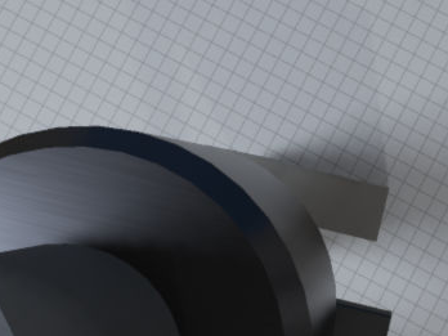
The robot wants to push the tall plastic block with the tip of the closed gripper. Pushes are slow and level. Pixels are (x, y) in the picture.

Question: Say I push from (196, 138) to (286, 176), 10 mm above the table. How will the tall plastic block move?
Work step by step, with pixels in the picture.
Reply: In the picture, it goes mostly right.
The center of mass is at (307, 191). Projected to the push's height, it's at (316, 190).
The push's line passes through the center of mass.
Pushing right, through the center of mass, slides it with almost no turn.
Answer: It slides along with almost no turn.
